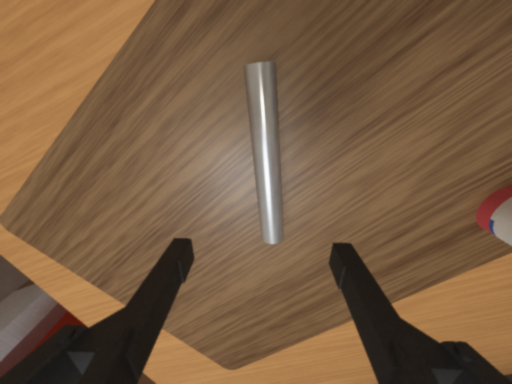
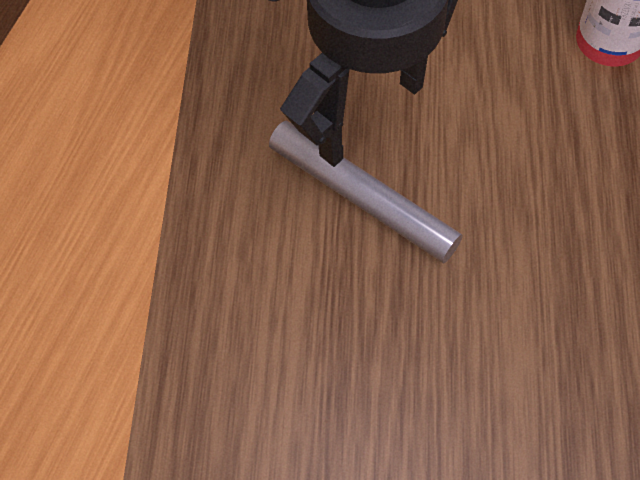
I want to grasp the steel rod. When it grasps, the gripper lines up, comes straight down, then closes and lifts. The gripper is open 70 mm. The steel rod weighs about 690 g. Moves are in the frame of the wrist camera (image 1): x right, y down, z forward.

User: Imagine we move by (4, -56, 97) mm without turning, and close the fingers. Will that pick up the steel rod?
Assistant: Yes.

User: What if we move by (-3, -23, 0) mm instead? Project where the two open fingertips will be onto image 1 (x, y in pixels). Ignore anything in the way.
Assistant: (187, 205) and (324, 208)

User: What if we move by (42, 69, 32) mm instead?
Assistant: (270, 339) and (377, 343)

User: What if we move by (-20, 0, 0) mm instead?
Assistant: (155, 248) and (291, 253)

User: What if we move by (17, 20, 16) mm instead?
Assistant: (229, 275) and (348, 279)
